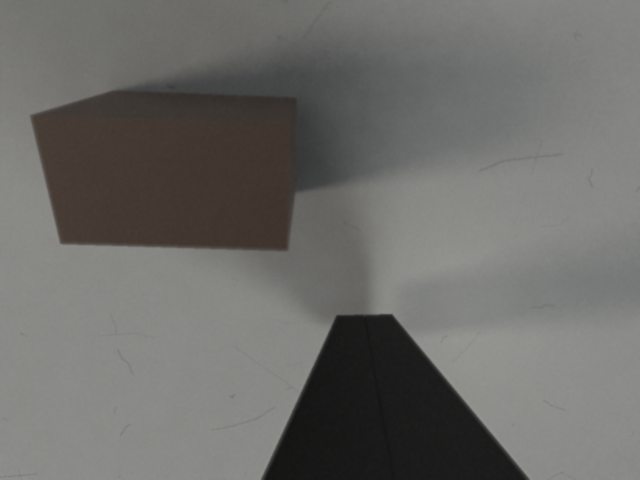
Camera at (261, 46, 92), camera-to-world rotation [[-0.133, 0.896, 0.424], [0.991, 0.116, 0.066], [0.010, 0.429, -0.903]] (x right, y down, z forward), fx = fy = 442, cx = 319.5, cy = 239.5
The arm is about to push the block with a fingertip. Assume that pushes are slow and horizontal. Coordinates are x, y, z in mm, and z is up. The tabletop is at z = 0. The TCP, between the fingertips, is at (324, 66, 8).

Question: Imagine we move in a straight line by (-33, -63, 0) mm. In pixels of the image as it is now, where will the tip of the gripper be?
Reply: (73, 169)

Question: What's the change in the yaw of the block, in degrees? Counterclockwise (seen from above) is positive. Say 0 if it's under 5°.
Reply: -20
